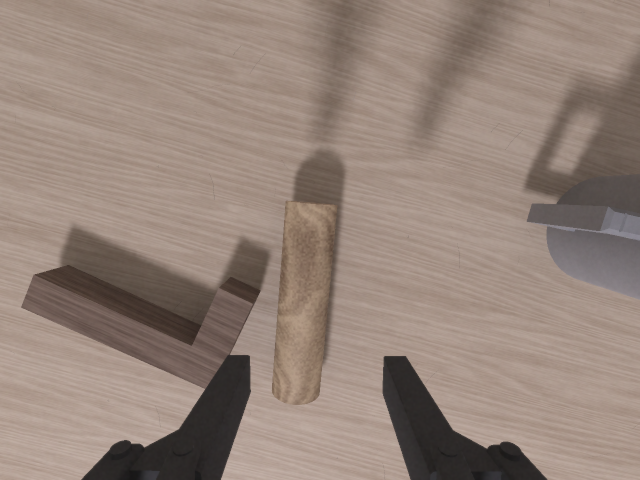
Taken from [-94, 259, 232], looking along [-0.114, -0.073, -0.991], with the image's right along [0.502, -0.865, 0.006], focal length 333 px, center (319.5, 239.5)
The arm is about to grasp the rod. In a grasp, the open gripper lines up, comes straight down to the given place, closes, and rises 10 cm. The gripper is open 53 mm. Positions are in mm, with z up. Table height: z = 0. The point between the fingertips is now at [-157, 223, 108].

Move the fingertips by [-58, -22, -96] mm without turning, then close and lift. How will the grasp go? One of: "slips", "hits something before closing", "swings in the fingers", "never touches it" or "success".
success

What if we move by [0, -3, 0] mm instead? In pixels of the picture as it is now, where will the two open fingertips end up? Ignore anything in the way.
[257, 378] and [389, 379]
